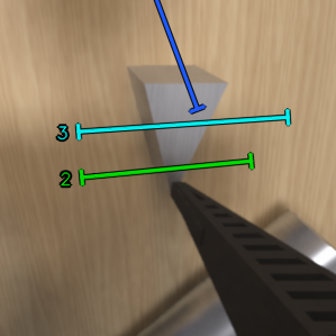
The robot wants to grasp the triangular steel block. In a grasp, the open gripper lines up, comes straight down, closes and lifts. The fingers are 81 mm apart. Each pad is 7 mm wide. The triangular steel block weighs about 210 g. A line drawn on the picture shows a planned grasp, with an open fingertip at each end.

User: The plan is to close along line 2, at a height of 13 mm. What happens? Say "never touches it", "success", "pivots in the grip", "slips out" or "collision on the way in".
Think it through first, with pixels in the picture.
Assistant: Open fingertips: (81, 177) and (251, 160)
Way in: clear.
The fingers overlap it by 20 mm from their tips.
Width at the pads: 3 mm
Once gripped, the pads press on it about 15° from head-on.
Weight: about 210 g
Center of mass: (168, 111), 31 mm horizontally from the middle of where it's gripped
The pads can hold that.
Answer: success
